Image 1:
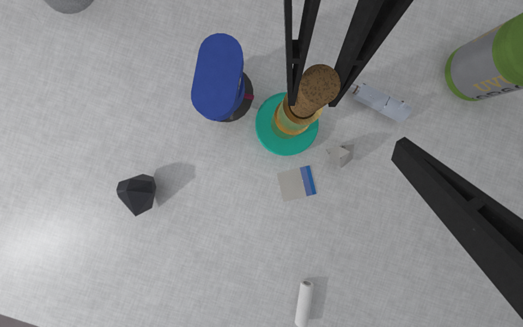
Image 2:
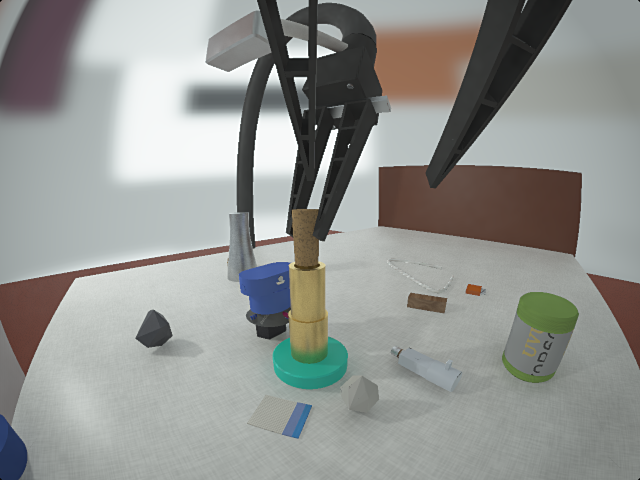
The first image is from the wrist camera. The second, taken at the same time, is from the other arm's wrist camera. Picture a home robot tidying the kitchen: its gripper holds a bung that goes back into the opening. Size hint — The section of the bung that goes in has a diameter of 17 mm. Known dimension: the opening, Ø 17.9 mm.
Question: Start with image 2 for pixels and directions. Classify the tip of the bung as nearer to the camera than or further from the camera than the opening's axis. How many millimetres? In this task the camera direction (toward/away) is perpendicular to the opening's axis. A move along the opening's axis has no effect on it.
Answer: 0 mm

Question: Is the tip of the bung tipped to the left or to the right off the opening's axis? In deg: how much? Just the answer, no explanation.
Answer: 0 deg
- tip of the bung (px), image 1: x=303, y=103
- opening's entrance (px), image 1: x=303, y=104
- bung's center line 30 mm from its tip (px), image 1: x=317, y=88
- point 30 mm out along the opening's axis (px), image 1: x=316, y=89
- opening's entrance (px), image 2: x=307, y=265
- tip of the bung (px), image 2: x=306, y=262
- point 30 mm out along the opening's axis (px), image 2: x=306, y=220
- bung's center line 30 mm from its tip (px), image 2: x=305, y=218
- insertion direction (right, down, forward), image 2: [0.01, 0.98, 0.19]
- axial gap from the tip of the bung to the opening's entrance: 2 mm
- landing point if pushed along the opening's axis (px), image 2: x=306, y=265
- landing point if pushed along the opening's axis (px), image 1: x=302, y=104

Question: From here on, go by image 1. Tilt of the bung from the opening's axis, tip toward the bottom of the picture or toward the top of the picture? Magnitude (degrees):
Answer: 0 deg
